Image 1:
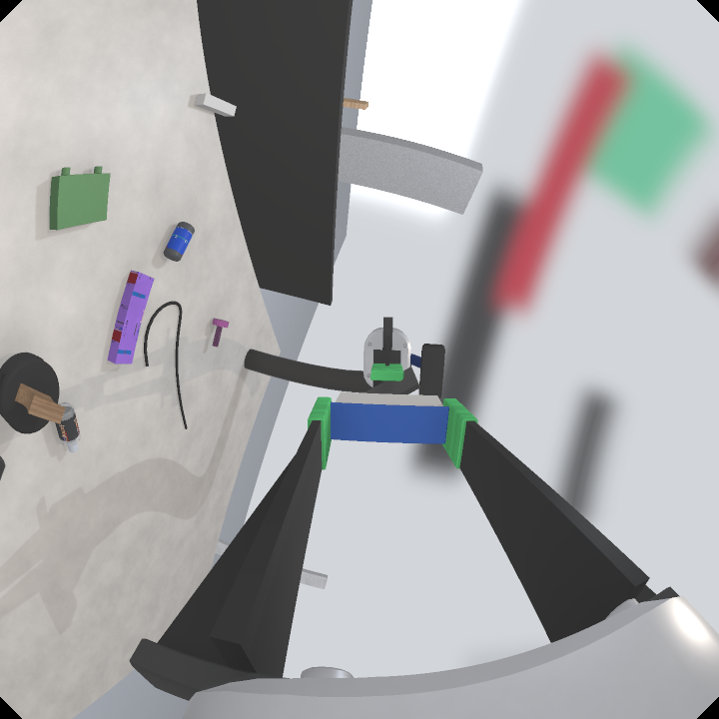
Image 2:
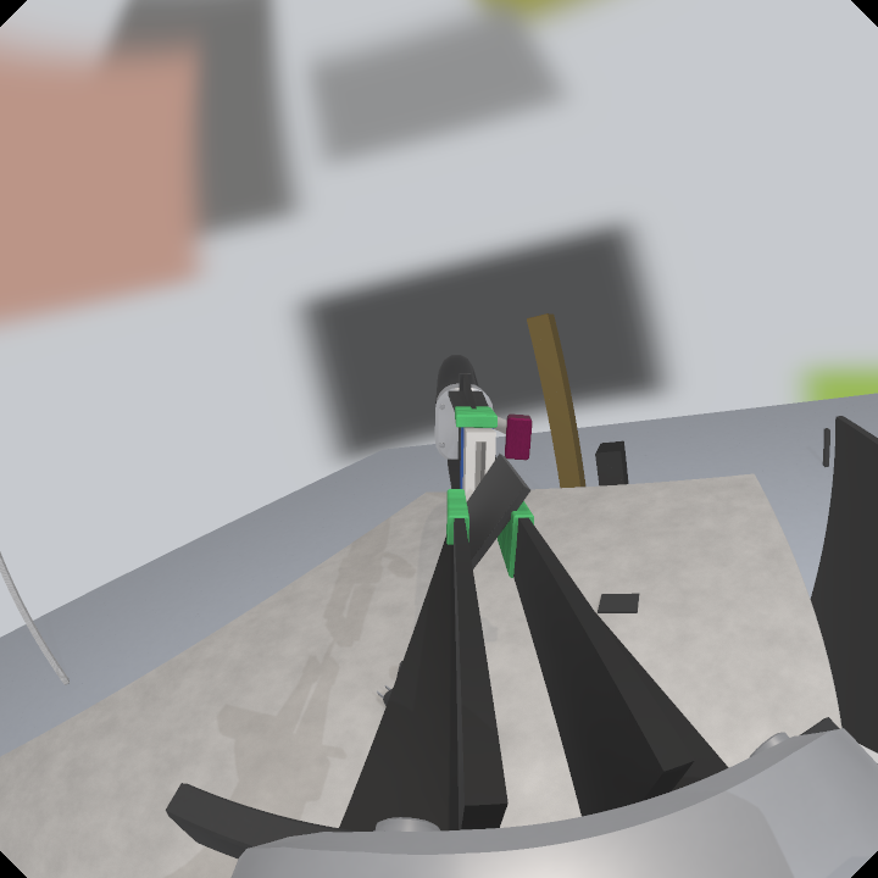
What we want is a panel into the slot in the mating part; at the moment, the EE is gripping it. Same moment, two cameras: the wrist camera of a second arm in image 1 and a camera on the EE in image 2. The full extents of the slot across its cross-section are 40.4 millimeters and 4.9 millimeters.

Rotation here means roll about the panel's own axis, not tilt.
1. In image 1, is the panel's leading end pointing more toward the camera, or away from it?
toward
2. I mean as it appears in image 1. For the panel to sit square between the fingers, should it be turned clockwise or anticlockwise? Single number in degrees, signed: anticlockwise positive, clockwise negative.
-32
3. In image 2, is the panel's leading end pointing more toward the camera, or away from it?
away
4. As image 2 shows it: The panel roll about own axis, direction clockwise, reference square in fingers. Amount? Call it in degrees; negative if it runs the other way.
32
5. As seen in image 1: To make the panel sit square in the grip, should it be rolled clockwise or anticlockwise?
clockwise
